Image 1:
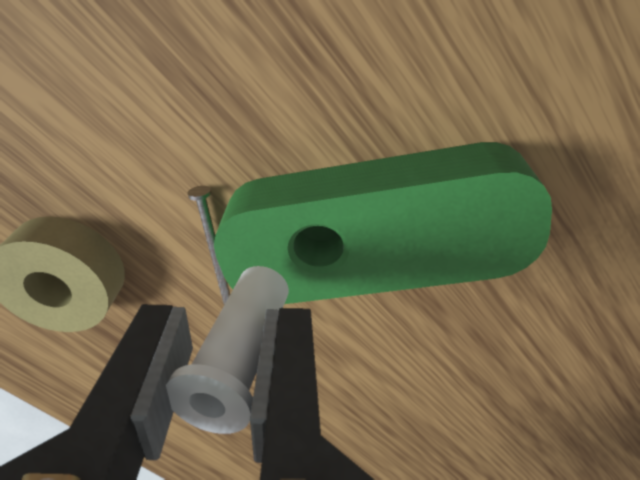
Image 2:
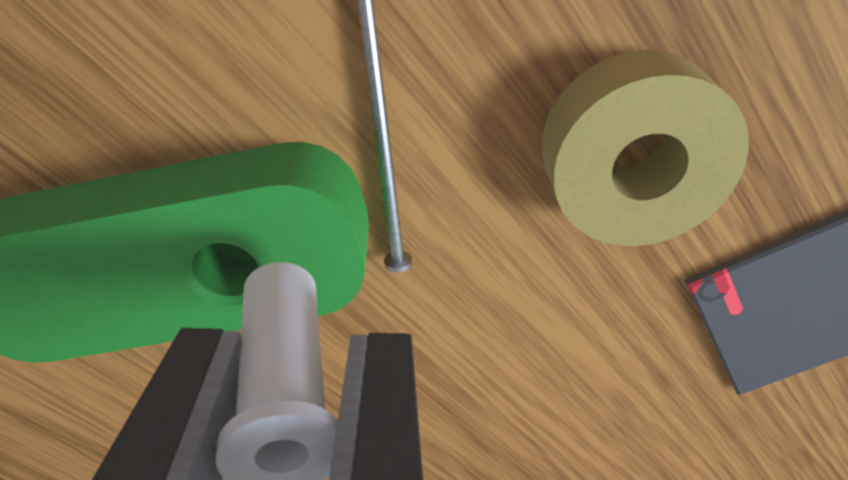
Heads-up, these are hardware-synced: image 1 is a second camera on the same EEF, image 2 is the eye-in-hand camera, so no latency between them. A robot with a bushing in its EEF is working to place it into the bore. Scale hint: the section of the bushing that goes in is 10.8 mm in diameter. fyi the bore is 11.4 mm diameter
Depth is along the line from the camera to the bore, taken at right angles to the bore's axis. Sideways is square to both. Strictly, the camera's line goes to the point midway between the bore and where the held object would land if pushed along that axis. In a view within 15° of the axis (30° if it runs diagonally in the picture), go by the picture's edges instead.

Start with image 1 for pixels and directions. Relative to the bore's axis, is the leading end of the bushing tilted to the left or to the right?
right
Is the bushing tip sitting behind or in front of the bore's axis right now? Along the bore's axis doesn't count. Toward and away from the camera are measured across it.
behind
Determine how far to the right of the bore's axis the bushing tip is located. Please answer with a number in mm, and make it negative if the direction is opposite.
-11
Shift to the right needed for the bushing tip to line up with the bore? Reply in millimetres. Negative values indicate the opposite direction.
11
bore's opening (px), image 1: (318, 249)
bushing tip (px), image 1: (264, 286)
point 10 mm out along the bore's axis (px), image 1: (316, 278)
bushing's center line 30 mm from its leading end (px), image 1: (207, 405)
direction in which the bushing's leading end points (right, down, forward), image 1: [0.20, -0.55, 0.81]
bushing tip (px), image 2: (280, 290)
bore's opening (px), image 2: (224, 274)
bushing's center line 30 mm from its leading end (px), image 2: (281, 455)
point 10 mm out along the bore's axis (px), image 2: (209, 314)
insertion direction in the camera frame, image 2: [-0.02, -0.57, 0.82]
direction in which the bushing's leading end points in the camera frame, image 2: [-0.19, -0.58, 0.80]
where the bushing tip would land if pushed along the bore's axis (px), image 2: (288, 256)
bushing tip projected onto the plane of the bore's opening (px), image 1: (269, 261)
